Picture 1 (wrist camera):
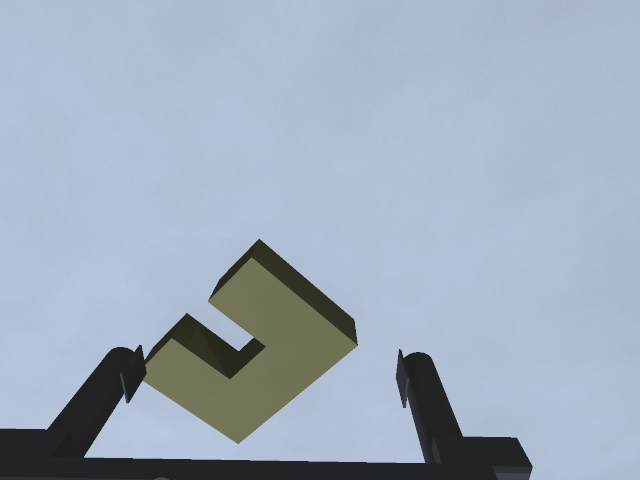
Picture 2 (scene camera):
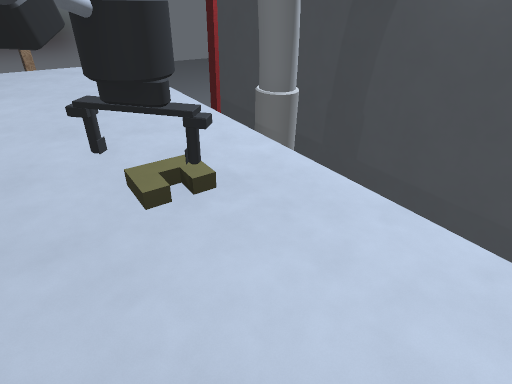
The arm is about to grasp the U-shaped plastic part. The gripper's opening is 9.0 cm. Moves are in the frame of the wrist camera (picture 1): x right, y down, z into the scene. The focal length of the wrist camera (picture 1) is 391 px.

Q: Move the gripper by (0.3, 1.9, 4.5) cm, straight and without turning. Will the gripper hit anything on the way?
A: Yes
